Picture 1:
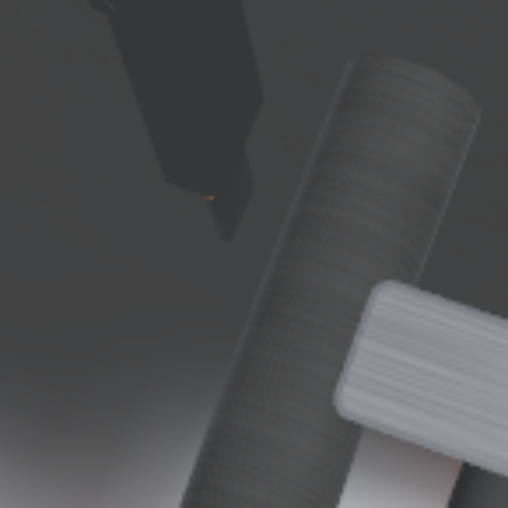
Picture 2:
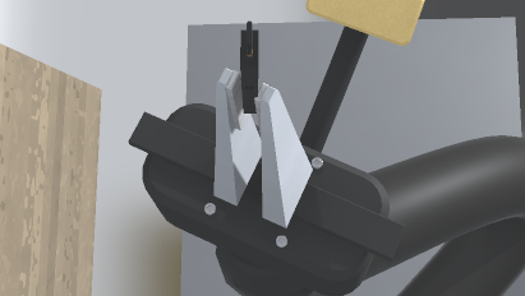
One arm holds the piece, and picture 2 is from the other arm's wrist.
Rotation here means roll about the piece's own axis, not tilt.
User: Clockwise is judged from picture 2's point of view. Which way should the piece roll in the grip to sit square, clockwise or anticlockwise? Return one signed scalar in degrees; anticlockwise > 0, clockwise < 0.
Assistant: -24
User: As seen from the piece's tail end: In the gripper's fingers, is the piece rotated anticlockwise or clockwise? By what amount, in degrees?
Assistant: clockwise, 24 degrees
